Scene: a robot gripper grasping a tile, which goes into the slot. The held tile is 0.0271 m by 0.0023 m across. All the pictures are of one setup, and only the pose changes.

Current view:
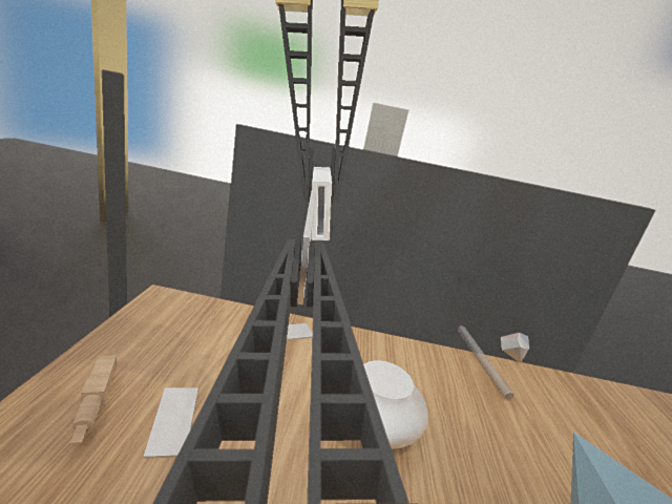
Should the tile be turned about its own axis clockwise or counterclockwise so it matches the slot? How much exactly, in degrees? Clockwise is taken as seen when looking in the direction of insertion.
Counterclockwise, 5°
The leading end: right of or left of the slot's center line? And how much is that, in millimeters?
Left, 5.2 mm
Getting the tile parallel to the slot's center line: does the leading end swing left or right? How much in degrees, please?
Left, 1°
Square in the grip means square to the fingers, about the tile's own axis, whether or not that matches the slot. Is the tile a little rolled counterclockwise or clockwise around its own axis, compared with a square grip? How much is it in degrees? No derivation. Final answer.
Clockwise, 5°
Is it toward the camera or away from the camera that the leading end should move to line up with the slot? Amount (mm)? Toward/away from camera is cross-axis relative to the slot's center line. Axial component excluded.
Away, 1.2 mm
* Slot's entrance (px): [321, 212]
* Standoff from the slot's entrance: 8.3 mm

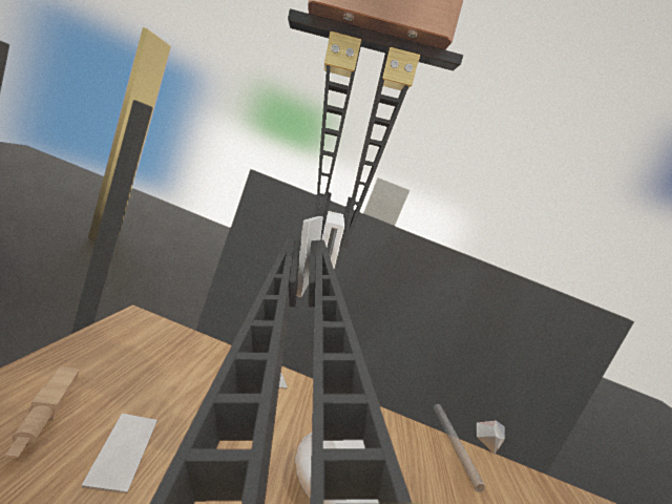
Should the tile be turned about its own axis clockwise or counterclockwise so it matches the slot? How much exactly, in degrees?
Clockwise, 7°
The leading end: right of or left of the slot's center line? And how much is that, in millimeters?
Left, 6.5 mm
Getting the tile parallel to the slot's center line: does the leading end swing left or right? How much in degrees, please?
Left, 3°
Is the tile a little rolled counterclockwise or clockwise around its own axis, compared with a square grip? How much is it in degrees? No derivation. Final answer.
Clockwise, 5°
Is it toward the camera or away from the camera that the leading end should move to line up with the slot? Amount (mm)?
Away, 8.3 mm
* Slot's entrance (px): [328, 252]
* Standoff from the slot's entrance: 8.5 mm

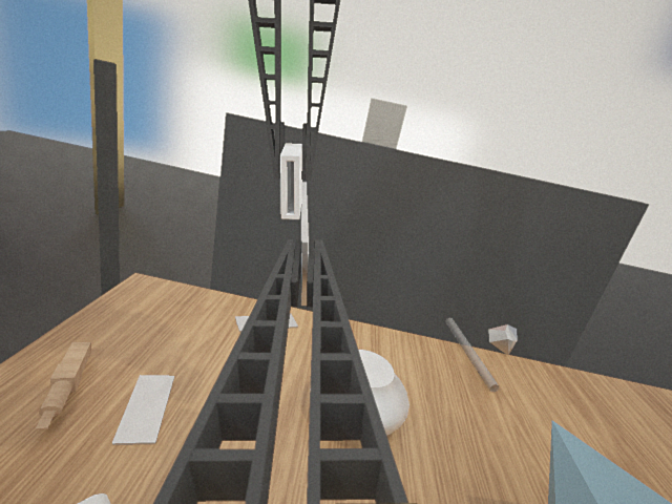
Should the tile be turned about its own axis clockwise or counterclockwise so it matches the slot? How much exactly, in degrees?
Clockwise, 1°
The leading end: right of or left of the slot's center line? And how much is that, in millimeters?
Right, 8.5 mm
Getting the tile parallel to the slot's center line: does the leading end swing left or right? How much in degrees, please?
Right, 3°
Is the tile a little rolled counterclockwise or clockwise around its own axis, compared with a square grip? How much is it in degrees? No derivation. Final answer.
0°
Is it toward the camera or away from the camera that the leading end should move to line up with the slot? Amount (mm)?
Toward, 6.3 mm
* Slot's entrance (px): [290, 188]
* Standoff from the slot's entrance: 6.9 mm

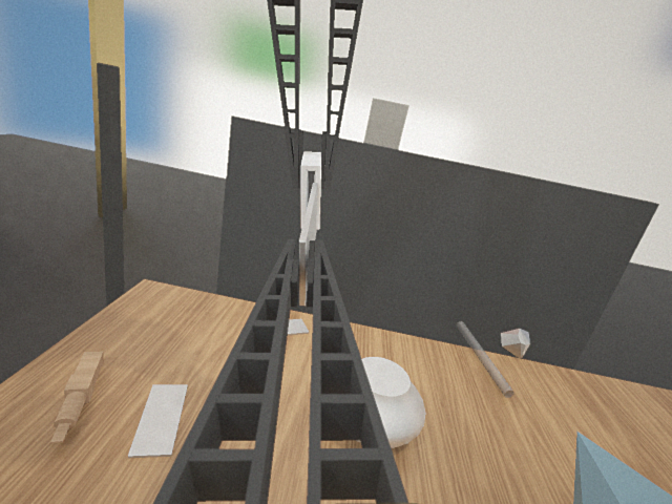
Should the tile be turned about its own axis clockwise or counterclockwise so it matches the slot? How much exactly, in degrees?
0°
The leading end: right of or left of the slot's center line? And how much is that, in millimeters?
Right, 2.4 mm
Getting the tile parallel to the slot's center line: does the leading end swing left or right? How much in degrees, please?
Left, 3°
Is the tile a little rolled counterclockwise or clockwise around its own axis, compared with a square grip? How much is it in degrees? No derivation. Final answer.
0°
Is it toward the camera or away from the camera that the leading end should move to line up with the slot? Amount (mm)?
Toward, 4.8 mm
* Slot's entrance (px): [310, 198]
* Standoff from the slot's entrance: 0.4 mm

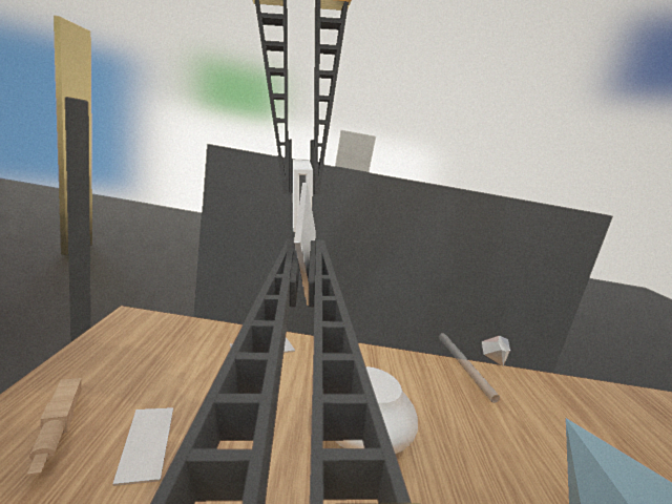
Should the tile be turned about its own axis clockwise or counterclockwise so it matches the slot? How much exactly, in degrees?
Clockwise, 10°
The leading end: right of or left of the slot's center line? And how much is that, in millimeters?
Right, 2.9 mm
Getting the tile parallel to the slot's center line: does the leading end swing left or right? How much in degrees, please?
Left, 5°
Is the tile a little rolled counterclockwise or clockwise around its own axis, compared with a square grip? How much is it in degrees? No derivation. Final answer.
Counterclockwise, 10°
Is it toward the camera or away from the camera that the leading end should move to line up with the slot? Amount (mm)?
Toward, 1.6 mm
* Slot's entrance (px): [302, 201]
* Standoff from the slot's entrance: 7.6 mm

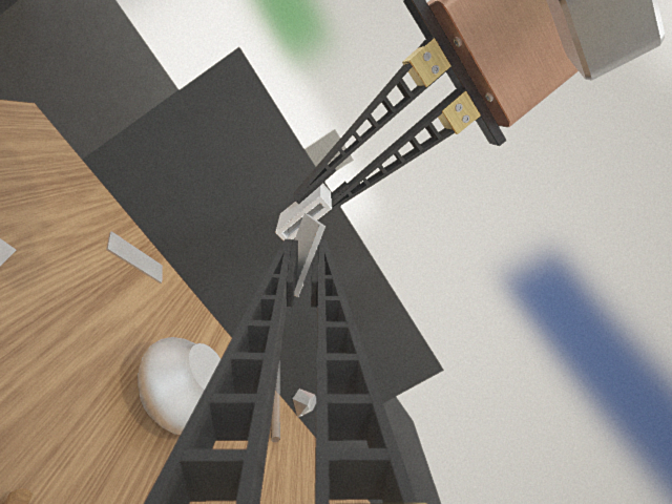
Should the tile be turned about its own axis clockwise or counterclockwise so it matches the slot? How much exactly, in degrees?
Clockwise, 27°
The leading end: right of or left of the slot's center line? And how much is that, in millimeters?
Left, 1.9 mm
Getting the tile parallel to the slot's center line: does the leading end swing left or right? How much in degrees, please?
Right, 5°
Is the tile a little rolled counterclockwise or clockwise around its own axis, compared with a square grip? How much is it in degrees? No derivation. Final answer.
Clockwise, 19°
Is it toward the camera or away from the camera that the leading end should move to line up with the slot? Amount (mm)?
Toward, 2.2 mm
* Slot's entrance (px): [303, 220]
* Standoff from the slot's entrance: 18.1 mm

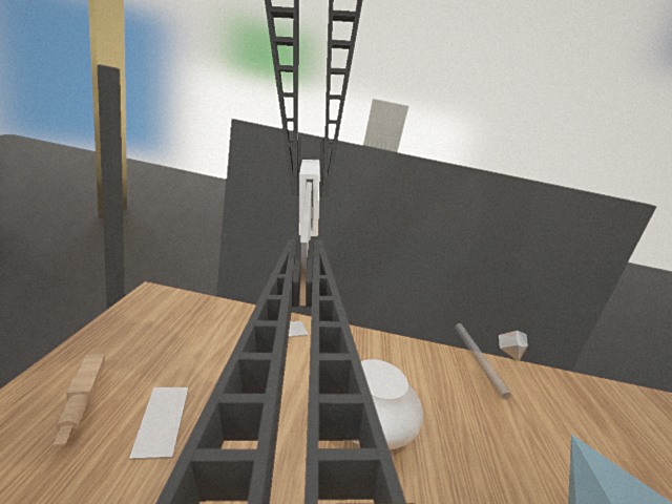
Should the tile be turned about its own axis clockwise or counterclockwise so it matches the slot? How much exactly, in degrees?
0°
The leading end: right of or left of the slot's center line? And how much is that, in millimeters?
0.0 mm
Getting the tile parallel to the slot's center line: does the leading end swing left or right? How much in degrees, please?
0°
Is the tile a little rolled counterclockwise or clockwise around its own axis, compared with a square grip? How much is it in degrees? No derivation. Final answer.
0°
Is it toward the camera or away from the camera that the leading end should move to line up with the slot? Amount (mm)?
0.0 mm
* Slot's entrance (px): [309, 206]
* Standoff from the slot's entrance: 2.0 mm

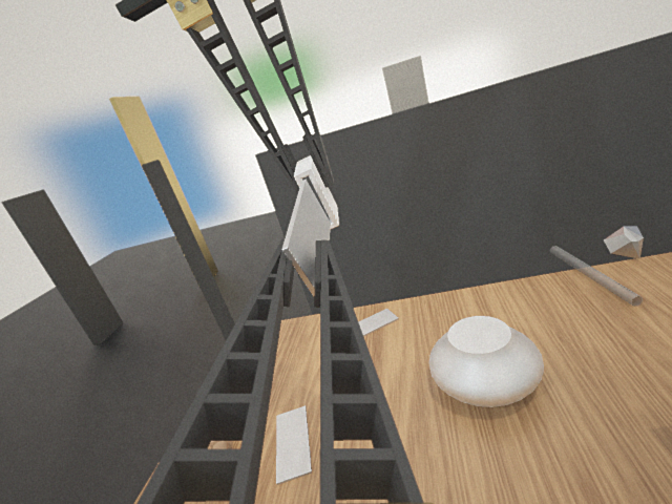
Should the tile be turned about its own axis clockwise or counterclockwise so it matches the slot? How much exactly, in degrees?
Clockwise, 2°
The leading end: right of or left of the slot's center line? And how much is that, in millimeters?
Left, 0.3 mm
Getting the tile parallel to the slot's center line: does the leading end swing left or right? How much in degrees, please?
Left, 3°
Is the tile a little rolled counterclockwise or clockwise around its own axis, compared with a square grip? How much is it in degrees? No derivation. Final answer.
Counterclockwise, 30°
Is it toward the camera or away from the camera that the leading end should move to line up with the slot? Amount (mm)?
Away, 0.5 mm
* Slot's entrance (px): [317, 201]
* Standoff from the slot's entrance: 2.7 mm
